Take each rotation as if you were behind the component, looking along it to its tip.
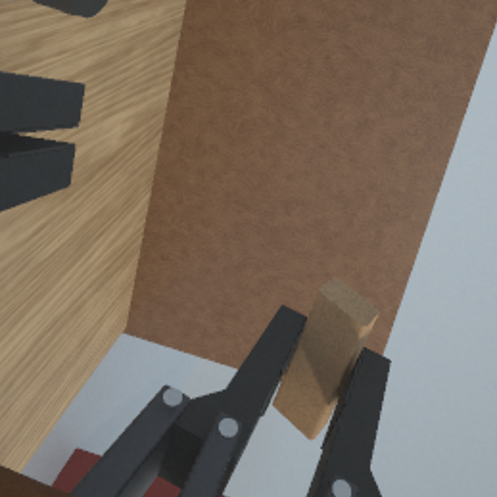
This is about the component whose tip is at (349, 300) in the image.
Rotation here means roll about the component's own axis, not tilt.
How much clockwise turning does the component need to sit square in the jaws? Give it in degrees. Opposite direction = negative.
+17

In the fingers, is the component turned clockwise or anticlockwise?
Anticlockwise
